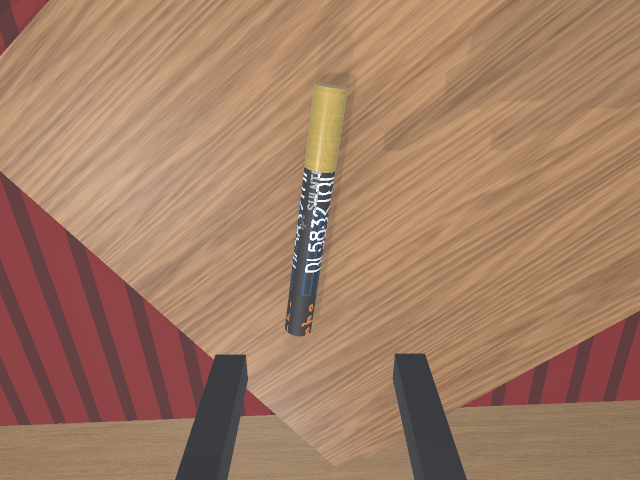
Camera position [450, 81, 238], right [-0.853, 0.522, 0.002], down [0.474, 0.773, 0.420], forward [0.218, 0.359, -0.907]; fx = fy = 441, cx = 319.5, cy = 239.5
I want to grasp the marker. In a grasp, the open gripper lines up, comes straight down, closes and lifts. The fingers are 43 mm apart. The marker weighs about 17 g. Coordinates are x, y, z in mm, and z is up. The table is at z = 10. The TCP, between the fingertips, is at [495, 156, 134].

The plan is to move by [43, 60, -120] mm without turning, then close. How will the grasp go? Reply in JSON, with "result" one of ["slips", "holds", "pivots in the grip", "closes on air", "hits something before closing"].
{"result": "holds"}

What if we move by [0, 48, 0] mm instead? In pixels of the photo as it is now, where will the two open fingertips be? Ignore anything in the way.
[330, 458] and [458, 458]

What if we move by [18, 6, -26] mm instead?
[227, 347] and [345, 346]

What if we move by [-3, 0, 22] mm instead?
[243, 416] and [415, 415]

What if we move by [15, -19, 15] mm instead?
[150, 378] and [317, 377]

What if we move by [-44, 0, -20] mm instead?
[369, 263] and [505, 262]

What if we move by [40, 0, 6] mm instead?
[138, 429] and [280, 429]

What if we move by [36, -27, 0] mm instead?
[93, 352] and [239, 351]
